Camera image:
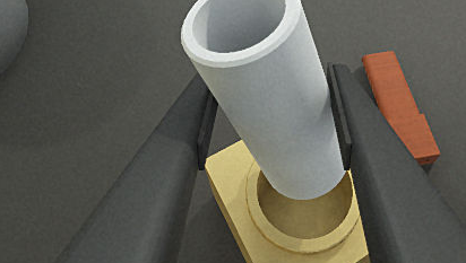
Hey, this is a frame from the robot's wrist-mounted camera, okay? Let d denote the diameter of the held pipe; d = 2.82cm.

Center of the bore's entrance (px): (304, 187)
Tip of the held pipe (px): (305, 156)
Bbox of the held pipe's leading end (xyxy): [264, 119, 348, 199]
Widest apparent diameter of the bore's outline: 98 px
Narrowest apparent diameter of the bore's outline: 94 px
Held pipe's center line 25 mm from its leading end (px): (286, 115)
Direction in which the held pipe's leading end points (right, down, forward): [0.27, 0.67, 0.69]
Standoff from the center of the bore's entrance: 15 mm
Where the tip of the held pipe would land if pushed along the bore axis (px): (303, 172)

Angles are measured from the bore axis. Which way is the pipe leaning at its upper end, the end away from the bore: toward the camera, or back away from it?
Back away from it

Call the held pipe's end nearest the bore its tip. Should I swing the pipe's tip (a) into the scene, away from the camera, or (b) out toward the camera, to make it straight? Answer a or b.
a

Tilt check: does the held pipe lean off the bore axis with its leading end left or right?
Right

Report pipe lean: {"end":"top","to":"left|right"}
{"end":"top","to":"left"}

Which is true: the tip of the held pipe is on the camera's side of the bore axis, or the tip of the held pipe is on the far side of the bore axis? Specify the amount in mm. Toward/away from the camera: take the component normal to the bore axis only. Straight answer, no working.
5 mm to the far side

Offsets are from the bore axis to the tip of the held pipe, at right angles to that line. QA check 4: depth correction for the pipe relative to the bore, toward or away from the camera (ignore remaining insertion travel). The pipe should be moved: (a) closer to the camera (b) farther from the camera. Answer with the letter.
a
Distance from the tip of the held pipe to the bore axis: 5 mm
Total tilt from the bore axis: 17°
